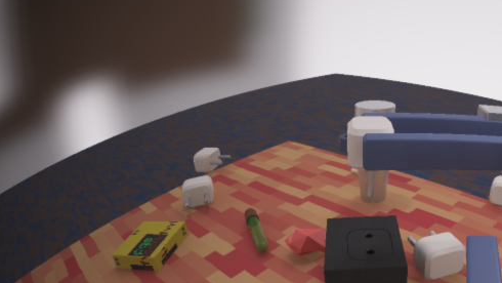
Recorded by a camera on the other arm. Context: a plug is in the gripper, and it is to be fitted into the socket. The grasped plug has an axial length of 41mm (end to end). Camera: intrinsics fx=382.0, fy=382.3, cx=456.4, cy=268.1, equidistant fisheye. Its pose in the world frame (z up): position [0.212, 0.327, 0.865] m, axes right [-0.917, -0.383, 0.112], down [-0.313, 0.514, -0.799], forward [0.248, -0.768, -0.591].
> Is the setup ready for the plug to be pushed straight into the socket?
Yes. It's lined up and straight, so push it straight in.
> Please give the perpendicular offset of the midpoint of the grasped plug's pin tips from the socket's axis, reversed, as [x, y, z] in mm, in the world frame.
[0.0, 0.2, 0.0]
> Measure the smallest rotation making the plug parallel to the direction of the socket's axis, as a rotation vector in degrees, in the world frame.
[0, 0, 0]
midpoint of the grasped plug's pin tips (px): (369, 188)
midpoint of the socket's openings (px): (369, 243)
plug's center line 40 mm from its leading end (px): (370, 123)
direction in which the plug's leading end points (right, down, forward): [-0.11, 0.80, 0.59]
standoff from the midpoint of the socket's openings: 38.5 mm
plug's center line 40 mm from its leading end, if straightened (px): (370, 123)
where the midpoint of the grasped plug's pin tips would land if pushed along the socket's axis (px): (369, 243)
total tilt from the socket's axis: 0°
